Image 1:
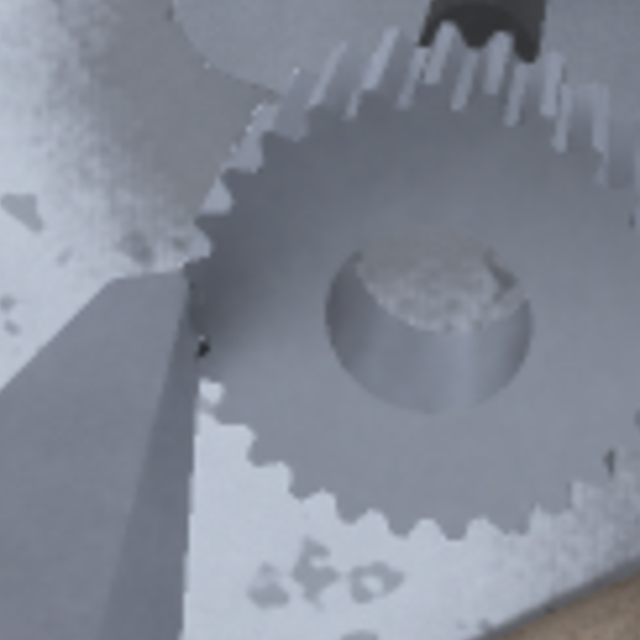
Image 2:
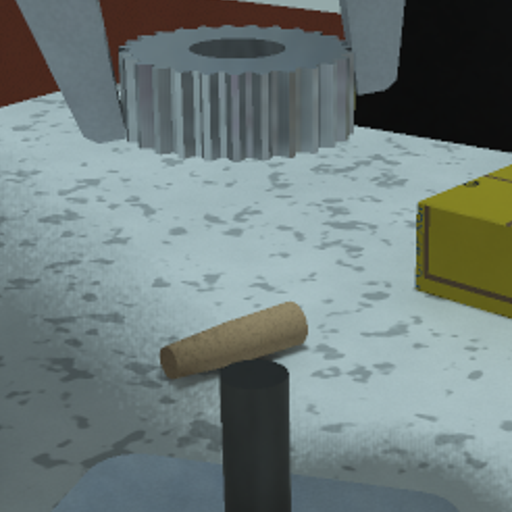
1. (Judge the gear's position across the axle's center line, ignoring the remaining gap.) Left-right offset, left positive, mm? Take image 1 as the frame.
-1 mm
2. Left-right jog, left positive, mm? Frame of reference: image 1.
1 mm
